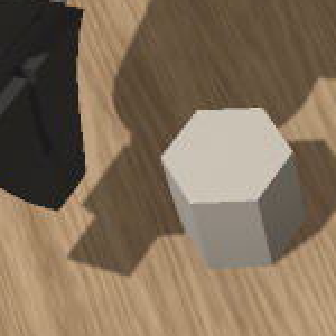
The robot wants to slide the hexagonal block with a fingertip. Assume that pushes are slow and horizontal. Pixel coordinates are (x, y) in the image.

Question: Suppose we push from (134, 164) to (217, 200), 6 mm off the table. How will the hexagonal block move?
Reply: It slides along with almost no turn.
